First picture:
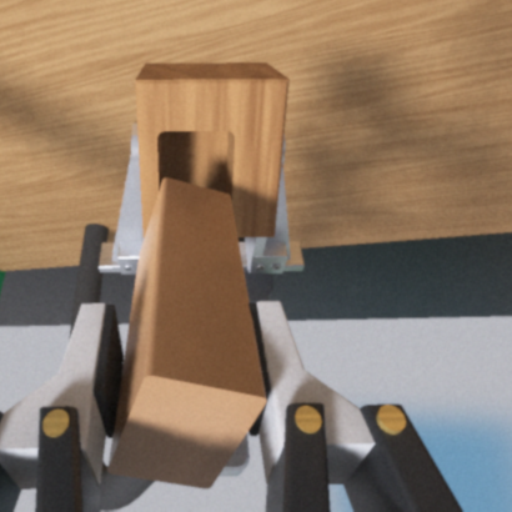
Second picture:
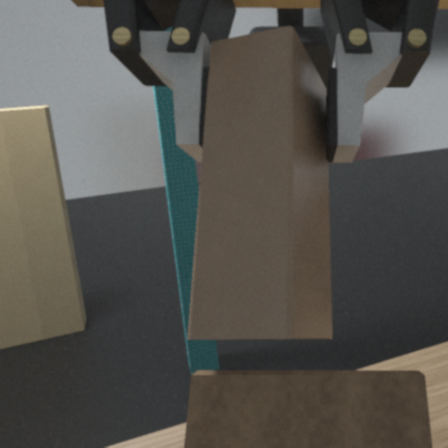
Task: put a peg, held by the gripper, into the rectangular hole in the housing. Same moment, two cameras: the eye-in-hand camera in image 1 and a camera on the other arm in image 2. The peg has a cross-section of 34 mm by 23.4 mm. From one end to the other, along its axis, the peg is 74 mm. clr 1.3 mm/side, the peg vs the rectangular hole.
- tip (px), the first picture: x=183, y=226
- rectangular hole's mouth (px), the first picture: x=195, y=182
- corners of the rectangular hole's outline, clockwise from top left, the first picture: x=156, y=131, x=235, y=130, x=230, y=228, x=160, y=228
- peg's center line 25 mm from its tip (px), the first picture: x=182, y=275
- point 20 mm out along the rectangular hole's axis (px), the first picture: x=197, y=207
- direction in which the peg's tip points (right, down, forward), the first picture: [0.00, -0.51, 0.86]
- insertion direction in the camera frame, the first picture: [-0.01, -0.41, 0.91]
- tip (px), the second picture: x=267, y=339
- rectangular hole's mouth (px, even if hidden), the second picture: x=288, y=375
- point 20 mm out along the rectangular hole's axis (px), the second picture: x=289, y=295
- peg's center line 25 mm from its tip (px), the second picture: x=269, y=234
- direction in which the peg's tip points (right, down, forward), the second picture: [0.01, 0.94, -0.35]
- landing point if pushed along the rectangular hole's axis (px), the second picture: x=266, y=372
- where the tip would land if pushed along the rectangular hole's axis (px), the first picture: x=183, y=217
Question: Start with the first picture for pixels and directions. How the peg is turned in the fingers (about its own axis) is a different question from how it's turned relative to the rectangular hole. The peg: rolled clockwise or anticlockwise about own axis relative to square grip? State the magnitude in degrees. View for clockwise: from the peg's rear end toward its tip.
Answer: 17 degrees clockwise
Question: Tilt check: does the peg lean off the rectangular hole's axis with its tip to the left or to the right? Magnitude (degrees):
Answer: 1 degree right
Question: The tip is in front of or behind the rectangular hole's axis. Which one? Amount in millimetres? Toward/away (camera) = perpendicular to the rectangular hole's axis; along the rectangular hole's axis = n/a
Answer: 14 mm behind
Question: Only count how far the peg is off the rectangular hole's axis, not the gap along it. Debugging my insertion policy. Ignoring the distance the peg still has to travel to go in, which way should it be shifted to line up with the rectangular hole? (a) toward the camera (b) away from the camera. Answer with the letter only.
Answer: a
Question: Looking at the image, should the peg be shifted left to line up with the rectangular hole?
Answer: No
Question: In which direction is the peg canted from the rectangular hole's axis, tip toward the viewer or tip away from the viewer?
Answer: toward
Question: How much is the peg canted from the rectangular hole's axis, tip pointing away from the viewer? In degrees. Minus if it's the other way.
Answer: -6
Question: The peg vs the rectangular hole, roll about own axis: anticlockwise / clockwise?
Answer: clockwise
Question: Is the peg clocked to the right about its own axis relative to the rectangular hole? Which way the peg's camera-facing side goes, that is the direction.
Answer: yes
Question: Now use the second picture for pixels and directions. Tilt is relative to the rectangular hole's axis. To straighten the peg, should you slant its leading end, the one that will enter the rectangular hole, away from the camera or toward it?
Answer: toward
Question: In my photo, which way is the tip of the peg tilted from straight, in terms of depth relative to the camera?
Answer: Away from the camera
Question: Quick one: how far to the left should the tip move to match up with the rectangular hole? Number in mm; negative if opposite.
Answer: -5
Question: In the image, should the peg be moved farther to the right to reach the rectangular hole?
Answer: Yes
